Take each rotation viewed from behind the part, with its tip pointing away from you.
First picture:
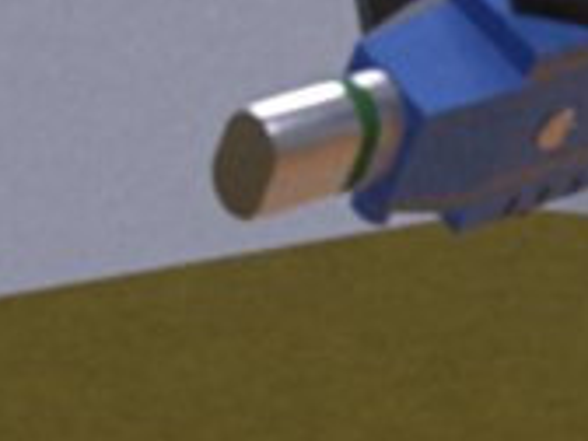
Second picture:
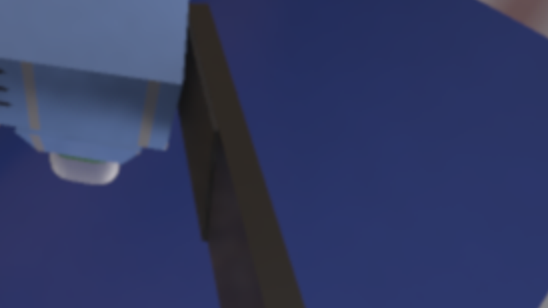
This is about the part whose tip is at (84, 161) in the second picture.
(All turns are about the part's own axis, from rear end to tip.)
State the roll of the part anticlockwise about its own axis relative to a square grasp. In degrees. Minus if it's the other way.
-8

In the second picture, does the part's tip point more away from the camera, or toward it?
Away
